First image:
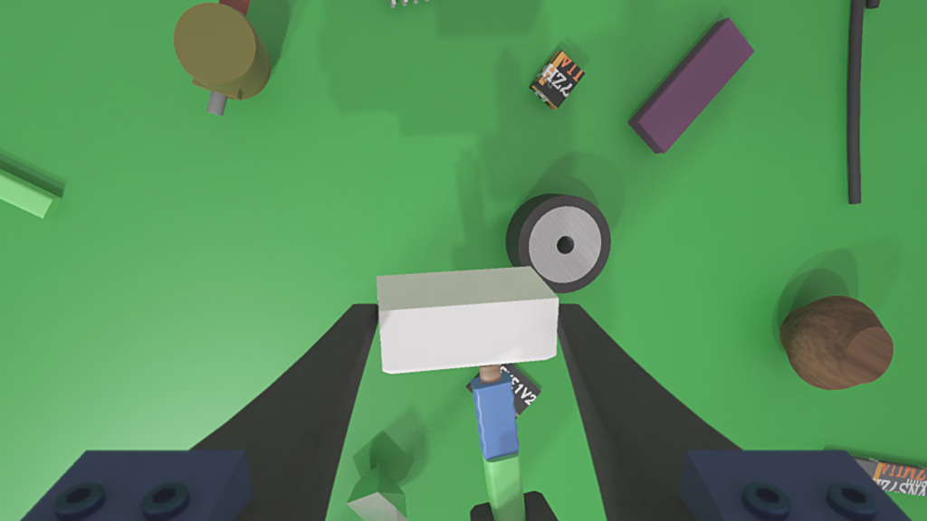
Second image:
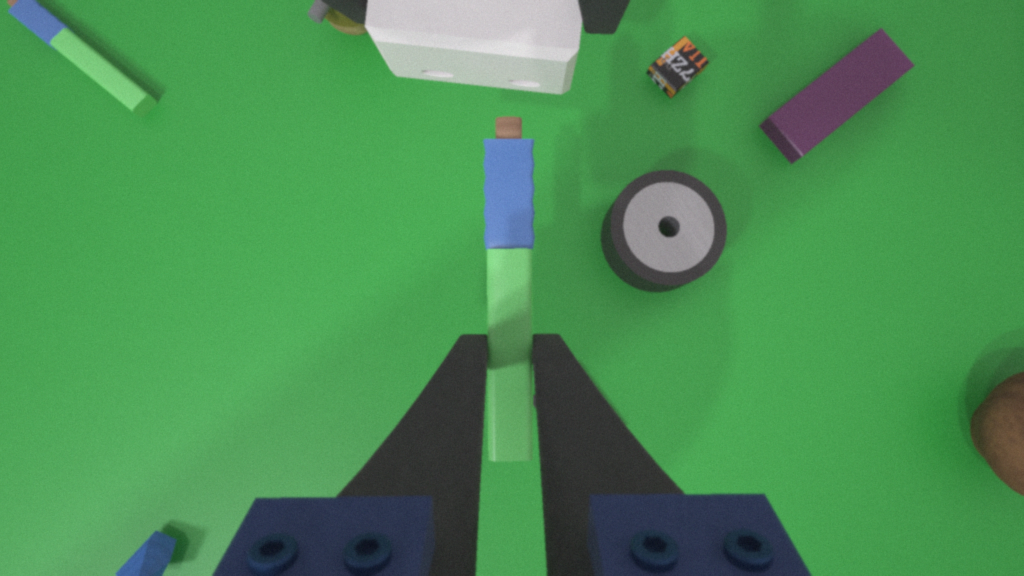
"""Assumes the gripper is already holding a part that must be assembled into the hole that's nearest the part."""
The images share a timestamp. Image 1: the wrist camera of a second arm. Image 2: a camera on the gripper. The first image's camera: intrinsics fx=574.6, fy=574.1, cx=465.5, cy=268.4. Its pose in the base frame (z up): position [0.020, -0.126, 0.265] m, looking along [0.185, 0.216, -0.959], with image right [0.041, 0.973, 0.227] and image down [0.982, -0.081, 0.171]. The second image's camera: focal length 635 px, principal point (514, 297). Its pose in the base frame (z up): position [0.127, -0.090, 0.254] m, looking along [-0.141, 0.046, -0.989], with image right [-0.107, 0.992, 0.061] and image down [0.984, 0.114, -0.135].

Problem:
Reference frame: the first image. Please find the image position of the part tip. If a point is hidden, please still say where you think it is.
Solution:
(489, 363)
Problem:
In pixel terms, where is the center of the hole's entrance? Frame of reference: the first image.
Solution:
(498, 335)
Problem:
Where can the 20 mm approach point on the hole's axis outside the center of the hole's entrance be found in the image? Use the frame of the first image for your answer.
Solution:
(497, 404)
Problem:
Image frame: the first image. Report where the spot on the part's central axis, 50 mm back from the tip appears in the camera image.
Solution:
(507, 514)
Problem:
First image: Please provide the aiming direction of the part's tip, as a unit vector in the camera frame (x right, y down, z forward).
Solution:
[-0.12, -0.93, -0.36]
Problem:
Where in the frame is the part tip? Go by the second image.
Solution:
(508, 117)
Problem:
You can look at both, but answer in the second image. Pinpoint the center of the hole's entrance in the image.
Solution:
(524, 83)
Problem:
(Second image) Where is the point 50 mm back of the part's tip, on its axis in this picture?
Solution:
(510, 357)
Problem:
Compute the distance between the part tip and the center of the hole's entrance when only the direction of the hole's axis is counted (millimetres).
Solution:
8 mm
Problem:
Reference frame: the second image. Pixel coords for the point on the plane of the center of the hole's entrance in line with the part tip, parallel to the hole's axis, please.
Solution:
(512, 81)
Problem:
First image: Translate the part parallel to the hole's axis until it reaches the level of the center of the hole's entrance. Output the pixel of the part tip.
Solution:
(489, 337)
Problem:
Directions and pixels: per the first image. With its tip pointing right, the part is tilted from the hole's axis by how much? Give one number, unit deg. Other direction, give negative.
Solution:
-6.5
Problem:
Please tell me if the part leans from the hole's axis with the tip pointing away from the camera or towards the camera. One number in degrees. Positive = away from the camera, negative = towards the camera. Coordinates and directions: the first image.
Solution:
-2.5
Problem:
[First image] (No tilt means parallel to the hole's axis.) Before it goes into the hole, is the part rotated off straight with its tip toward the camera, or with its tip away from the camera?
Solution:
It's rotated with its tip toward the camera.
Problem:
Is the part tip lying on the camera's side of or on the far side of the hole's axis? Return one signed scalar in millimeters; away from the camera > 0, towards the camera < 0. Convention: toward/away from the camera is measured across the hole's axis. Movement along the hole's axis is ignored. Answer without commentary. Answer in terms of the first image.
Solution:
-1
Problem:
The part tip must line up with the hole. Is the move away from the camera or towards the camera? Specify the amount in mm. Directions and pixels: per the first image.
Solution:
Away, 1 mm
